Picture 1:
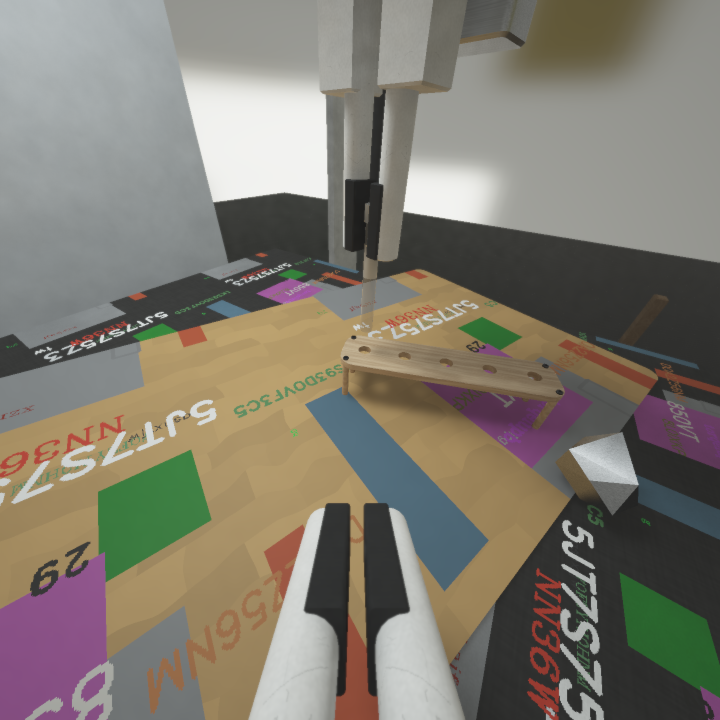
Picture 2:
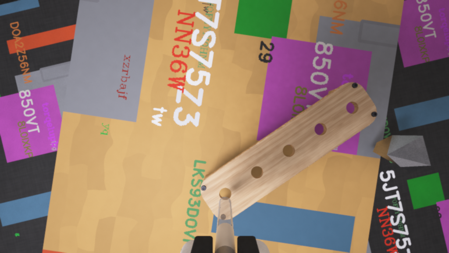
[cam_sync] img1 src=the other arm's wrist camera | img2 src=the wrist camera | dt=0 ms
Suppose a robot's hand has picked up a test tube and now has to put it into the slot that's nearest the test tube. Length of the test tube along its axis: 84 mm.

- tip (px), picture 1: (366, 329)
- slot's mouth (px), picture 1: (364, 349)
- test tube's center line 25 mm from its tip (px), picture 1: (368, 299)
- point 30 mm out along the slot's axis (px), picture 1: (367, 316)
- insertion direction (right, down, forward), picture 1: [-0.04, 0.79, 0.62]
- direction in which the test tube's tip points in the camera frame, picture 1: [-0.04, 0.79, 0.61]
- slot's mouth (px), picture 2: (225, 193)
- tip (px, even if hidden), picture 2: (225, 202)
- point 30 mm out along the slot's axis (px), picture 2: (225, 208)
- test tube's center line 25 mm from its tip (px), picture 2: (225, 217)
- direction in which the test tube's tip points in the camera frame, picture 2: [0.00, 0.00, 1.00]
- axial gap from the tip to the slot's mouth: 18.9 mm
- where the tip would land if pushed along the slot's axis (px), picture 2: (224, 193)
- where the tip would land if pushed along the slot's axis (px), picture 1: (364, 349)
